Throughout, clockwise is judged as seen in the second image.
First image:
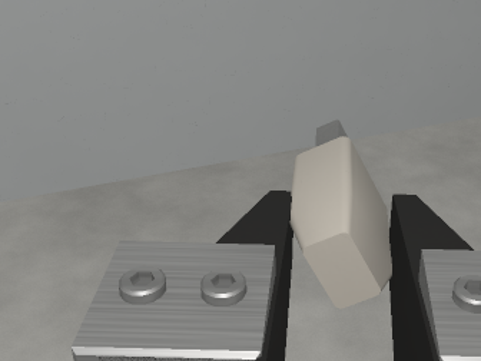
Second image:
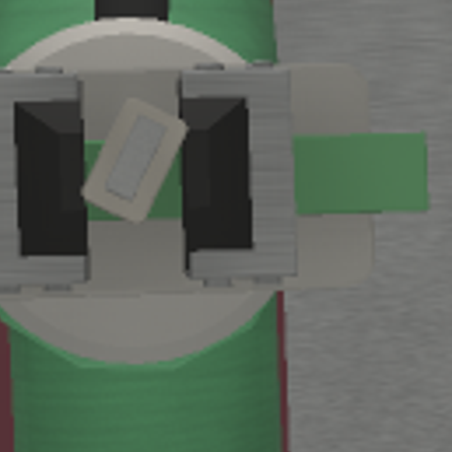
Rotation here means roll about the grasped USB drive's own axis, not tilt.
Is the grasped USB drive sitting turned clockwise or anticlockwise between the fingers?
clockwise
